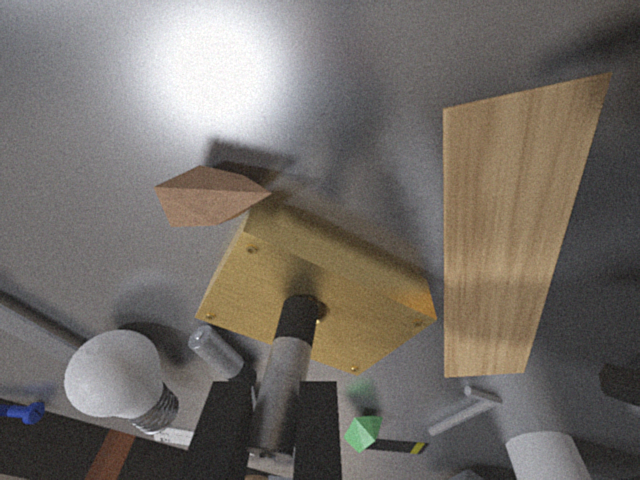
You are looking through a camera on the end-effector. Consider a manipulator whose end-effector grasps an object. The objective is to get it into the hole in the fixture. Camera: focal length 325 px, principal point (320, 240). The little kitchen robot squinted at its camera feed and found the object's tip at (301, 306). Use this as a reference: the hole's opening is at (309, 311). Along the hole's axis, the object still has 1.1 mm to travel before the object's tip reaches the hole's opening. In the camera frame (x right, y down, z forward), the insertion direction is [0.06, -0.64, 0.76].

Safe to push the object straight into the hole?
No. Tilt the object's rear end 5 degrees right and 7 degrees to the near side, pivoting on its tip. Move the object 3.6 mm right and 4.0 mm to the far side. Then slide it straight in.
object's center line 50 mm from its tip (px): (268, 454)
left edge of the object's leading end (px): (283, 303)
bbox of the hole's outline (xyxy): [291, 299, 327, 322]
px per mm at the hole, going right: 2.5
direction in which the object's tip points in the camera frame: [0.15, -0.71, 0.69]
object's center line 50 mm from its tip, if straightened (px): (282, 451)
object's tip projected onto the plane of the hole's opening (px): (301, 304)
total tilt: 8 degrees
